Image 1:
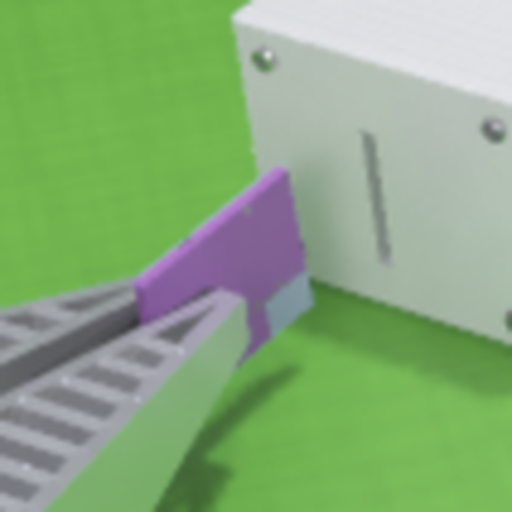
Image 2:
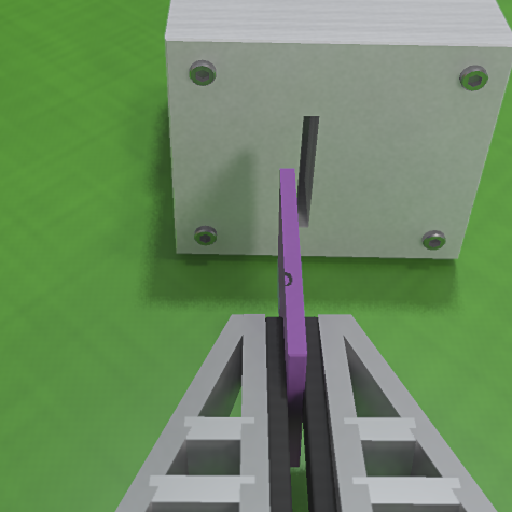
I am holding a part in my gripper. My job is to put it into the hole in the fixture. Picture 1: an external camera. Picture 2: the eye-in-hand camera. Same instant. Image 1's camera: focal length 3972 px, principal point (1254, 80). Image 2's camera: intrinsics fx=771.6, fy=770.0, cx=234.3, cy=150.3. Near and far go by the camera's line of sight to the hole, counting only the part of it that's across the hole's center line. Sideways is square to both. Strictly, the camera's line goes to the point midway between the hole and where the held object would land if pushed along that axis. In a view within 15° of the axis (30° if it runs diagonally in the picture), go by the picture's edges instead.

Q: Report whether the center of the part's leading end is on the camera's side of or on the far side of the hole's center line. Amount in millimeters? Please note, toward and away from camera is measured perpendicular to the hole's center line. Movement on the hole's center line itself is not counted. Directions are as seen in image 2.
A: camera's side, 1.6 mm
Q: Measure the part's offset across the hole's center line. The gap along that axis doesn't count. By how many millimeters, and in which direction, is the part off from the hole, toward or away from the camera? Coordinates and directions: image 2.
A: 1.6 mm toward the camera
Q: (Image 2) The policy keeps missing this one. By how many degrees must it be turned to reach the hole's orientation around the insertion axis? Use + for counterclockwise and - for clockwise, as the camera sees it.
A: -2°
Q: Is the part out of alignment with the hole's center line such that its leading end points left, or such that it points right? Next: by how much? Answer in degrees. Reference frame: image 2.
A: 0°
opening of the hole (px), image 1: (377, 200)
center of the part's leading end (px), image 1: (295, 234)
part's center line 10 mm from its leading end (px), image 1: (252, 270)
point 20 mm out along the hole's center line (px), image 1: (292, 271)
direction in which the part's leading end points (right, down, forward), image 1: [0.44, -0.49, 0.75]
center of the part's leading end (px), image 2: (285, 227)
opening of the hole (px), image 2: (306, 175)
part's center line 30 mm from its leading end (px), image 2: (293, 401)
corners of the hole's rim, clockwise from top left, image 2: (303, 116), (319, 116), (308, 227), (294, 227)
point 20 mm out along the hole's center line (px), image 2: (313, 264)
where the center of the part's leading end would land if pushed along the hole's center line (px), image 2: (282, 169)
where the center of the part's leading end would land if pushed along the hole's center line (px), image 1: (354, 186)
